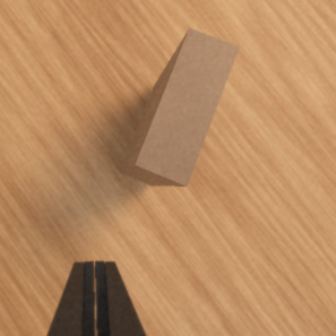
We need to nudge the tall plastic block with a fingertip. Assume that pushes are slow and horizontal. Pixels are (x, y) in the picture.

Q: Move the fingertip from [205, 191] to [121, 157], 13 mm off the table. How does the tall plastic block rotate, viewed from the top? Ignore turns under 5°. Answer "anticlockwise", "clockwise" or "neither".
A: clockwise
